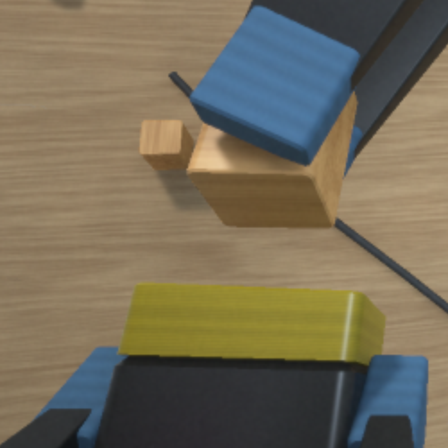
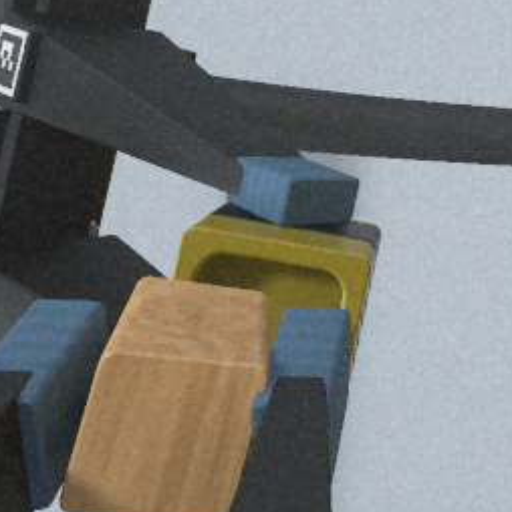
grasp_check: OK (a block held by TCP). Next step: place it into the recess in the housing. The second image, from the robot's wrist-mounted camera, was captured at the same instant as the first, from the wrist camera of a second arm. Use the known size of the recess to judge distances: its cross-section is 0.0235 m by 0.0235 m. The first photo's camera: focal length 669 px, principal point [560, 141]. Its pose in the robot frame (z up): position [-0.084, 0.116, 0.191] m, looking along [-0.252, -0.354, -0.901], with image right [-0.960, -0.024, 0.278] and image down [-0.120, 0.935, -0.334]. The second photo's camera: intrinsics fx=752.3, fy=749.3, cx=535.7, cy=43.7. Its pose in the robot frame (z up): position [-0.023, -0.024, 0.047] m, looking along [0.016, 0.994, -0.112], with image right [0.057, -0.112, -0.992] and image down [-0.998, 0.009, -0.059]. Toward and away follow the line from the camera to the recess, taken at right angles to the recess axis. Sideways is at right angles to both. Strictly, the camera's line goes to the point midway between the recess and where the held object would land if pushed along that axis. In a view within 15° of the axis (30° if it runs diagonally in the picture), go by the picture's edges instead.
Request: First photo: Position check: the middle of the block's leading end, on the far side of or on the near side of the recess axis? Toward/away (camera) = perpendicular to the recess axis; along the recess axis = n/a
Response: Near side

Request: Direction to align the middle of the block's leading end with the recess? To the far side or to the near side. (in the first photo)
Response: Far side
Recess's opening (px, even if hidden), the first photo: [277, 301]

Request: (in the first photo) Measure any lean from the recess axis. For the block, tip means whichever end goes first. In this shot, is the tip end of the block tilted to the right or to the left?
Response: It's tilted to the left.

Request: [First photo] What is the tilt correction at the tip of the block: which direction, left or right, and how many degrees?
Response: Right, 3°

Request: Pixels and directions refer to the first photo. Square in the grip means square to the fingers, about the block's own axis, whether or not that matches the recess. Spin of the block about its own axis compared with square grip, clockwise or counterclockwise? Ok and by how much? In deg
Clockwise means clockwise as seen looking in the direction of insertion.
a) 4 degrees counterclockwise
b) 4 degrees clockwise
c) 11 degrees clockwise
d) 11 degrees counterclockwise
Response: c
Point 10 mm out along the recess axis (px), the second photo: [243, 358]
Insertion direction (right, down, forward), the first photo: [-0.02, 0.93, -0.36]
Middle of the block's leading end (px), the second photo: [189, 345]
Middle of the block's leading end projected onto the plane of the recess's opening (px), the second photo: [218, 311]
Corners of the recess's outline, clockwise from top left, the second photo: [201, 250], [347, 274], [316, 415], [169, 394]
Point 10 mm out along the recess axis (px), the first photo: [288, 238]
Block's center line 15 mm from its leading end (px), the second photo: [178, 393]
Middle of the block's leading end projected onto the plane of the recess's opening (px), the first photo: [247, 294]
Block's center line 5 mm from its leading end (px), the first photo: [272, 174]

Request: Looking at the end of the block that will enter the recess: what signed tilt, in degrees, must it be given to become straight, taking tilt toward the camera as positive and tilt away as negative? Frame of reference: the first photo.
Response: -13°
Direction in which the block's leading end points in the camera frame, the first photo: [0.02, 0.83, -0.56]
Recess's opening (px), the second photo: [259, 333]
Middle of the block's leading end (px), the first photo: [265, 202]

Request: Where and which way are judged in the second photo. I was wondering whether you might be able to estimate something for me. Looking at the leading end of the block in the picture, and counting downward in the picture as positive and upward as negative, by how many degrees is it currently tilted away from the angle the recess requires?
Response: -2°

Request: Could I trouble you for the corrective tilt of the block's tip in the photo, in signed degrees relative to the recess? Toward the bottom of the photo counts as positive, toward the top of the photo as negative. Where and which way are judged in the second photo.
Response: +2°
